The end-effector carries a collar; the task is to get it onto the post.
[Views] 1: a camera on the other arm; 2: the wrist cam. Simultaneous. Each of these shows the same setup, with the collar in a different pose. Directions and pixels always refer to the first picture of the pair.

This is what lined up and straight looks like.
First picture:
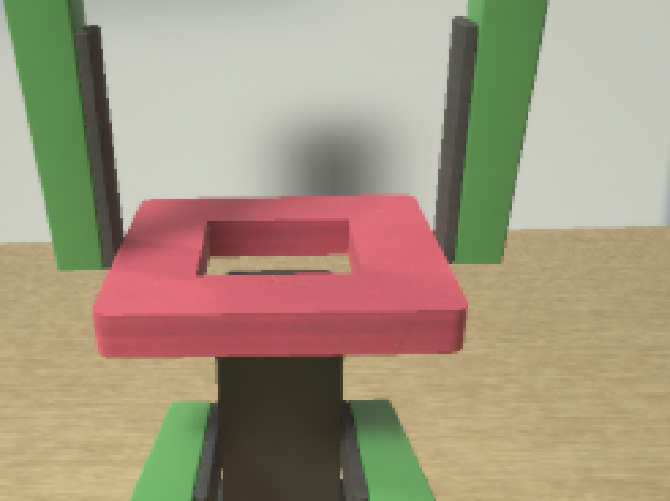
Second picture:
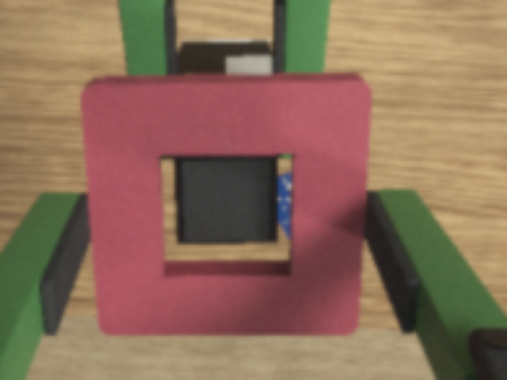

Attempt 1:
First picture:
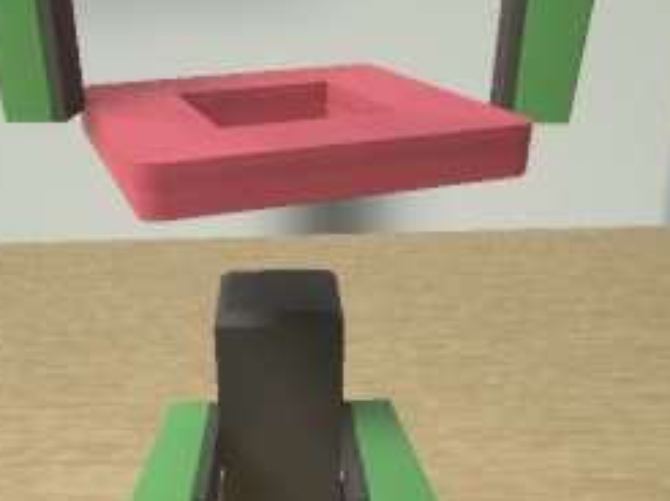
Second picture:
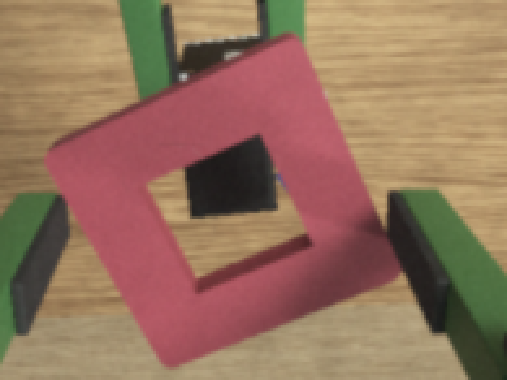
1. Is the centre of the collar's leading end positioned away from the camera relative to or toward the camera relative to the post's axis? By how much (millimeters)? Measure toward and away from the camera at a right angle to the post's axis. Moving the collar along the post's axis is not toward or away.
Toward, 4.3 mm

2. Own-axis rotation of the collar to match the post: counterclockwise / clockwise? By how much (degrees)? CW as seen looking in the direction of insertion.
Clockwise, 19 degrees

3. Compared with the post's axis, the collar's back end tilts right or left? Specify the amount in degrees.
0 degrees
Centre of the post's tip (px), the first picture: (278, 289)
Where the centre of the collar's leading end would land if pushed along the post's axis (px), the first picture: (281, 299)
